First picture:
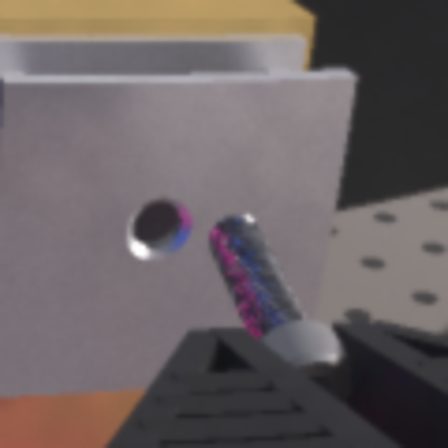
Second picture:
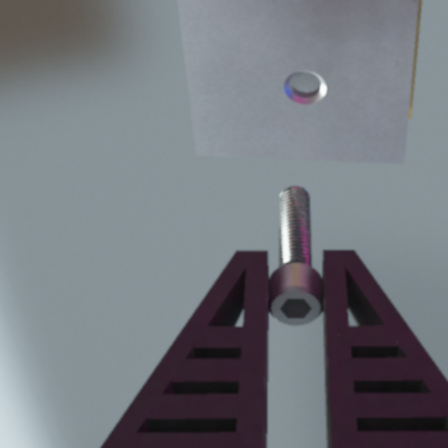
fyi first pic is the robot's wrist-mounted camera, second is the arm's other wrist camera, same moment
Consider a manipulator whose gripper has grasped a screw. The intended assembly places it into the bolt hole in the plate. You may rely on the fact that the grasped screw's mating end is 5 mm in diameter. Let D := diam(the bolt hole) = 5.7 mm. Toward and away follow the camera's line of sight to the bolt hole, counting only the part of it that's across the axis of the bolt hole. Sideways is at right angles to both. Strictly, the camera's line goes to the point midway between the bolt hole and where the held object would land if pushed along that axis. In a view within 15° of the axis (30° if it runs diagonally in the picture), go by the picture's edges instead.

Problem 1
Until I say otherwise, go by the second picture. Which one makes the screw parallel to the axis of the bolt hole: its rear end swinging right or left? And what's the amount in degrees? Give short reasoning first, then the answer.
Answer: Tip at (294, 196)
20 mm back along its center line: (295, 285)
If it were straight, that would be at (283, 293)
The difference has a component of 10.9 px right
At about 7.0 px/mm, that's 10.9 / 7.0 = 1.6 mm
Its rear end leans asin(1.6 / 20) = 5° that way, so its tip points left
So: left, 5 degrees

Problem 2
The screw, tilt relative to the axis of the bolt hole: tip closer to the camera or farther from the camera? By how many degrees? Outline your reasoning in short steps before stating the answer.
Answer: If it were straight, the screw would be seen about 44° from end-on
It's seen about 39° from end-on
Its rear end leans 44 - 39 = 5° closer to the camera, so its tip points farther from the camera
So: farther, 5 degrees

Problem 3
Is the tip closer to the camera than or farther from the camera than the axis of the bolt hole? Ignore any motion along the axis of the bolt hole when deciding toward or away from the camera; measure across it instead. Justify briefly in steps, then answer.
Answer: The second picture: tip at (294, 196), bolt hole at (304, 87)
The first picture: tip at (233, 235), bolt hole at (159, 228)
Let g be the gap along the axis, d the offset away from the second picture's camera, and s the offset to the right in the second picture
s ≈ 0.5 mm
In the second picture it looks 17.9 mm out along the axis: 0.59 g + 0.8 d = 17.9
In the first picture it looks 4.5 mm out along the axis: 0.53 g - 0.63 d - 0.57 s = 4.5
Solving: g = 19.0 mm, d = 8.4 mm
So: farther
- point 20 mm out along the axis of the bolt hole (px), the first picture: (221, 319)
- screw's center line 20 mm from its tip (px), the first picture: (294, 362)
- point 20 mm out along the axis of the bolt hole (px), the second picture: (295, 163)
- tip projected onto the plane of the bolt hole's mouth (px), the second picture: (303, 124)
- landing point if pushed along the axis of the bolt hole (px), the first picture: (171, 158)

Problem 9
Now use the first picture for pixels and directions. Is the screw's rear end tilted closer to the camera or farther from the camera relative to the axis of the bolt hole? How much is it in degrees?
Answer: farther, 1 degree
